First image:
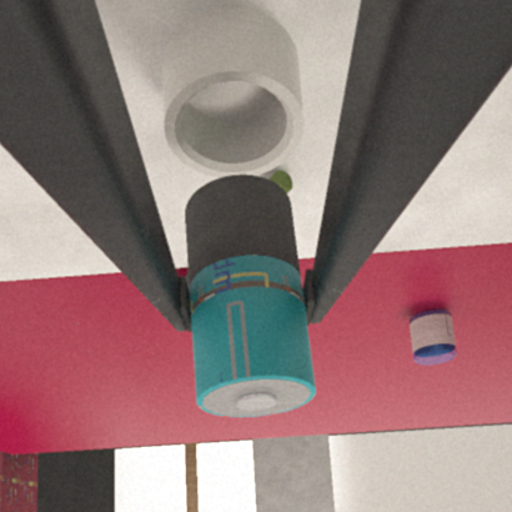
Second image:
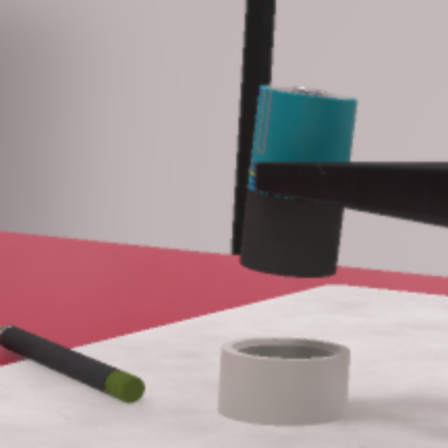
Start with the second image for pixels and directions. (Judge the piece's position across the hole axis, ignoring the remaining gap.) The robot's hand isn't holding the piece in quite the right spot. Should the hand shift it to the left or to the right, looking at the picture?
It should shift it to the right.

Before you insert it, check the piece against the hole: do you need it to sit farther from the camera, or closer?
Closer

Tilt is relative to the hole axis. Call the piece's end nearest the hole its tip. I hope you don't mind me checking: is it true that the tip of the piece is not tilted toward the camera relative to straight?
Yes

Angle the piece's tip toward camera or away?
toward

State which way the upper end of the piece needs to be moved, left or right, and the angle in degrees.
Left, 3 degrees

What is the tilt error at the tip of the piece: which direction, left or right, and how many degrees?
Left, 3°
